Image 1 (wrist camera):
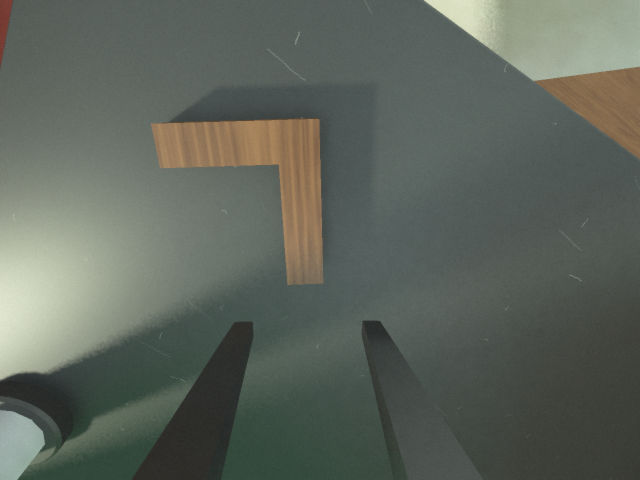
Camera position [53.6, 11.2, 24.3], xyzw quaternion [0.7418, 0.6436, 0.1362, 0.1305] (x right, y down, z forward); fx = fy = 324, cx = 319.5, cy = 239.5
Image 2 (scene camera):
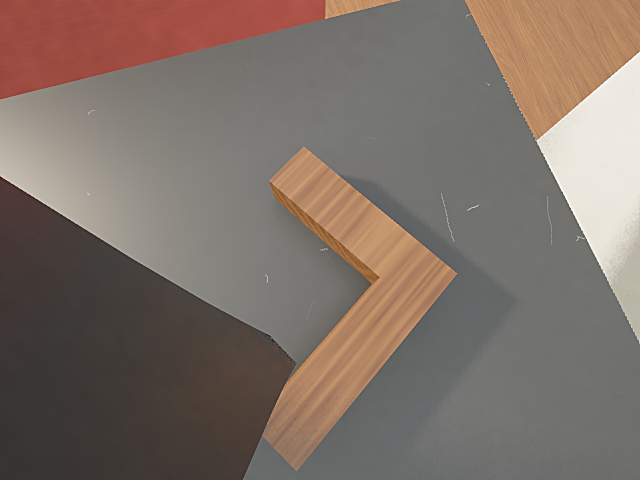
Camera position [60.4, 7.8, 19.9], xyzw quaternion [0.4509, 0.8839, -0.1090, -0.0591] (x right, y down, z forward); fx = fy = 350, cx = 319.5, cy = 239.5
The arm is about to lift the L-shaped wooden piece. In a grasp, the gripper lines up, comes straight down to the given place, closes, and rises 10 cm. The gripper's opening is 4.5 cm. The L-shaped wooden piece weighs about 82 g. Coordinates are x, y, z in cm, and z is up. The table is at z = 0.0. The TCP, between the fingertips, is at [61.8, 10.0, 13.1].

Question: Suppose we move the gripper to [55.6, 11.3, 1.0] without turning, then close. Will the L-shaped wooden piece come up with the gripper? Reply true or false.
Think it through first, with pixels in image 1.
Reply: Open fingertips: [281, 141] and [346, 142]
Their height above the table: 1.0 cm
Way in: a finger hits the L-shaped wooden piece at [271, 148].
Answer: false

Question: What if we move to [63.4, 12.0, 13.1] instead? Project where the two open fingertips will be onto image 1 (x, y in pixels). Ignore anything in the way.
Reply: [307, 351] and [411, 350]

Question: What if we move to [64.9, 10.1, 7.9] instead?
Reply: [280, 315] and [355, 315]
